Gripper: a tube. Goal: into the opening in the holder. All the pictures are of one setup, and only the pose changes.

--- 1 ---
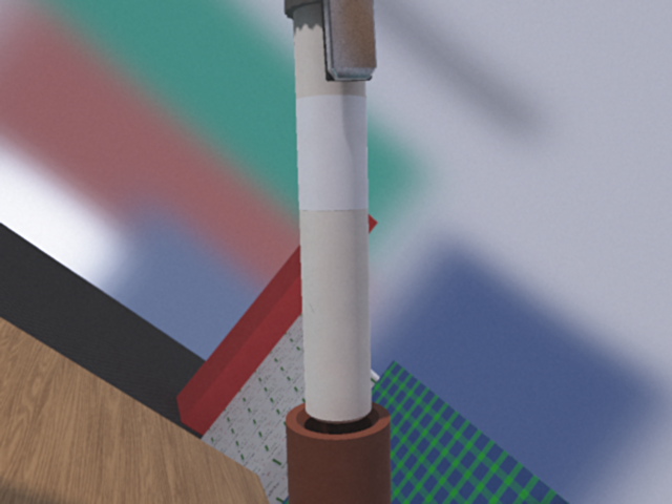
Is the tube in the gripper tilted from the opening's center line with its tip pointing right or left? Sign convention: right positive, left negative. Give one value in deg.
0
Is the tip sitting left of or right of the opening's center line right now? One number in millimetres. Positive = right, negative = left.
0
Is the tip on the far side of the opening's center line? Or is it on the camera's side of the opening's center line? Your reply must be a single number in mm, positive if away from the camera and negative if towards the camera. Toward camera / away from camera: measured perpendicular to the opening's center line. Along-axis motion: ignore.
0
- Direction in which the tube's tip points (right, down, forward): [0.02, 0.99, 0.13]

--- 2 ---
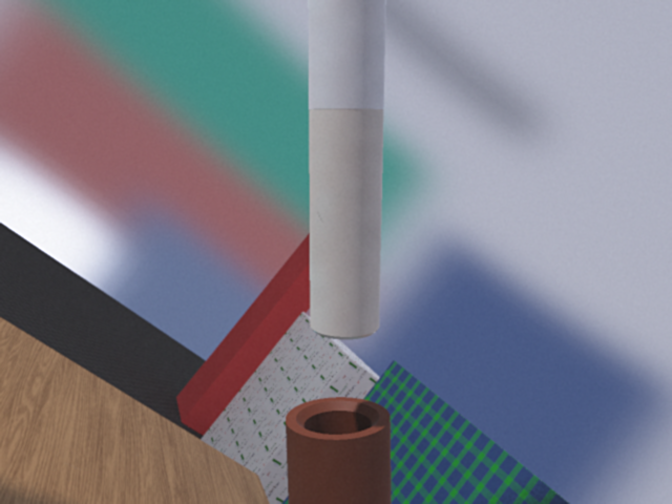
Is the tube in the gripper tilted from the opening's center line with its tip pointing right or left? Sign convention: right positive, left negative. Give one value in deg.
-2
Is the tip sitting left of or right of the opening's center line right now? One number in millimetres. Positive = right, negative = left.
2
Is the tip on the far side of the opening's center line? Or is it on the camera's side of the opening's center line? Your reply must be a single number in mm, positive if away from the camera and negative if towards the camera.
-4
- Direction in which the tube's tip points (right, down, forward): [0.00, 0.98, 0.21]

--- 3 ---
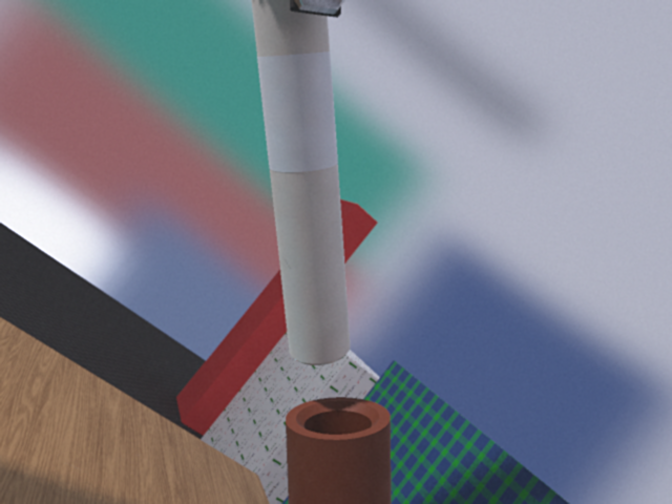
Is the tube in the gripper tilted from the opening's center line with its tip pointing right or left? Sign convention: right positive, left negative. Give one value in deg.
3
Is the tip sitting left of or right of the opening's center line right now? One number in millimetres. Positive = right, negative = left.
-4
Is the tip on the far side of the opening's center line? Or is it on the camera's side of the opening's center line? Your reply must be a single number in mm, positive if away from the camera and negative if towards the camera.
13
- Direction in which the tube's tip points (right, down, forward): [0.07, 0.94, 0.33]

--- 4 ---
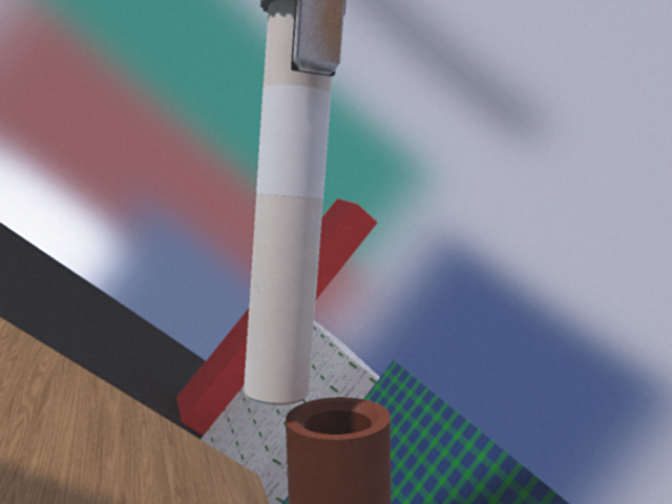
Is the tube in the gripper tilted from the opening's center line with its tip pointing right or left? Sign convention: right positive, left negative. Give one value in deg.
-6
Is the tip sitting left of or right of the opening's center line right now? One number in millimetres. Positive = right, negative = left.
-16
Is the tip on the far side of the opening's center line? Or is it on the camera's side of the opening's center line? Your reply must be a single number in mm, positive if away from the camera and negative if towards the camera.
5
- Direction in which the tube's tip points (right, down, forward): [-0.08, 0.99, 0.08]
